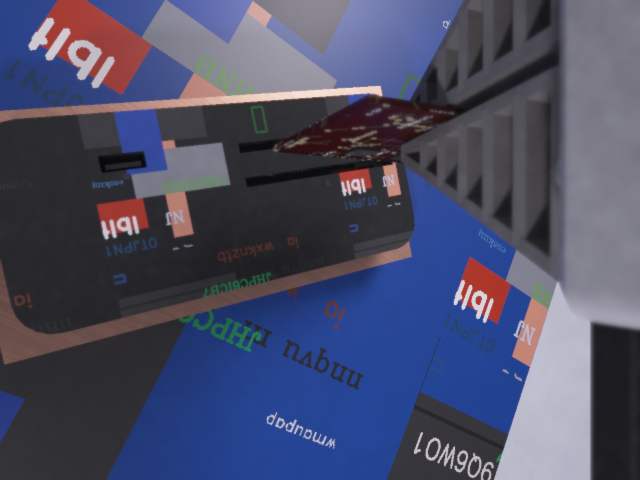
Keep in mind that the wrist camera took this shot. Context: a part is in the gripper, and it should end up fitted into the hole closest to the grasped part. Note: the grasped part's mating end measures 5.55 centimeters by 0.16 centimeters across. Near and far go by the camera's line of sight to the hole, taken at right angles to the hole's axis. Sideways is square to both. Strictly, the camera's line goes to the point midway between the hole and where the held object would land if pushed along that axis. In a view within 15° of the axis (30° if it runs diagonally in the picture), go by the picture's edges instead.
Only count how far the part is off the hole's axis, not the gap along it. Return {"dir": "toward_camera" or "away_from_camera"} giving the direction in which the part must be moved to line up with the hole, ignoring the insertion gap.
{"dir": "away_from_camera"}
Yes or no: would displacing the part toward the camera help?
No
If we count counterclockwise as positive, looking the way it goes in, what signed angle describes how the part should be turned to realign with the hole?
12°
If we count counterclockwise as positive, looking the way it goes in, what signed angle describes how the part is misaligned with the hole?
-12°
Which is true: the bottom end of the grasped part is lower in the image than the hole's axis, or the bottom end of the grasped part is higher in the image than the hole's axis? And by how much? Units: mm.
Lower, 0.2 mm
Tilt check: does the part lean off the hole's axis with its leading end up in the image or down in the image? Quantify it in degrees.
Up, 1 deg
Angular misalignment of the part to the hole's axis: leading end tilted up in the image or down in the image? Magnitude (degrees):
Up, 1 deg
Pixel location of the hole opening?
(324, 170)
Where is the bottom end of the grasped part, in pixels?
(363, 157)
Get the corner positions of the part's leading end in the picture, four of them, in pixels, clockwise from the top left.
(275, 146), (437, 161), (437, 166), (275, 152)
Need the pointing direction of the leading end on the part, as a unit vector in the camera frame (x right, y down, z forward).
[-0.42, 0.00, 0.91]
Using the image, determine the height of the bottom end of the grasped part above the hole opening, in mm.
27.1 mm
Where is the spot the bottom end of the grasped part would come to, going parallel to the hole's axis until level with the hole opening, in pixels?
(321, 172)
